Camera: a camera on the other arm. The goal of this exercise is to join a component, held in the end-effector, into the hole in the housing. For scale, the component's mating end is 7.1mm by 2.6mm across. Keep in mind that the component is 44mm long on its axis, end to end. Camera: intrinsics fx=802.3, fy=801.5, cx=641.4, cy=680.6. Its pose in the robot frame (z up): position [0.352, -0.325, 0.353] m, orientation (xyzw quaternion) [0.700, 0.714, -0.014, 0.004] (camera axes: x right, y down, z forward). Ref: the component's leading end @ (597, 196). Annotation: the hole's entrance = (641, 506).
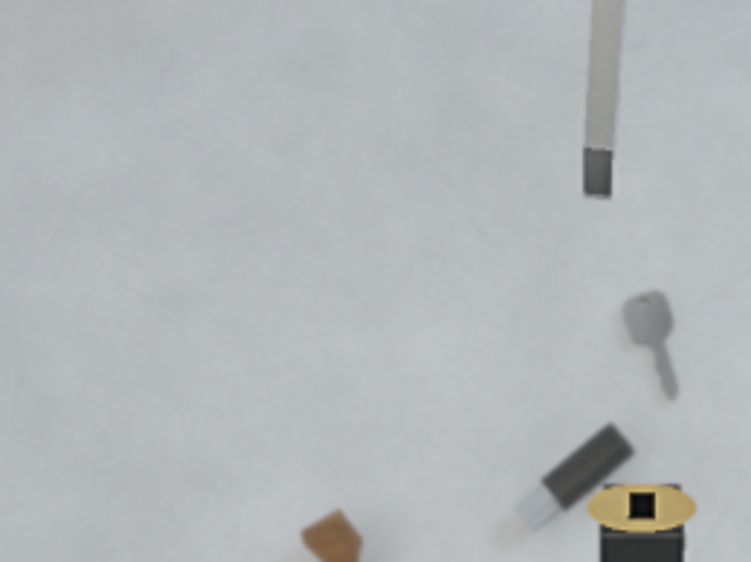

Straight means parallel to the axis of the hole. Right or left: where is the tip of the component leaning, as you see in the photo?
left
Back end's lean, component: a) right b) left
a
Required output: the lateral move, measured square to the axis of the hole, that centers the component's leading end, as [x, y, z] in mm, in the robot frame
[-0.4, 4.1, -0.5]
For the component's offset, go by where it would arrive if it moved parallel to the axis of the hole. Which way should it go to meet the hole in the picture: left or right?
Right
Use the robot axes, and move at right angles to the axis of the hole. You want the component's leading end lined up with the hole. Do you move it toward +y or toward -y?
+y
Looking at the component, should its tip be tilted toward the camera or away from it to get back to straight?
away
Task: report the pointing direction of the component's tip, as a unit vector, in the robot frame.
[0.93, -0.08, -0.35]
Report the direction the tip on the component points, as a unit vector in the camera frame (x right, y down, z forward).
[-0.09, 0.94, 0.34]
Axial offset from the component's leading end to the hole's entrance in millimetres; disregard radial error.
31.7 mm
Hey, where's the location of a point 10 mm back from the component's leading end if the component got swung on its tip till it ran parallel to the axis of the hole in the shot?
(593, 62)
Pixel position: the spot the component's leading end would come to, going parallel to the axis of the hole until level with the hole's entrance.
(606, 508)
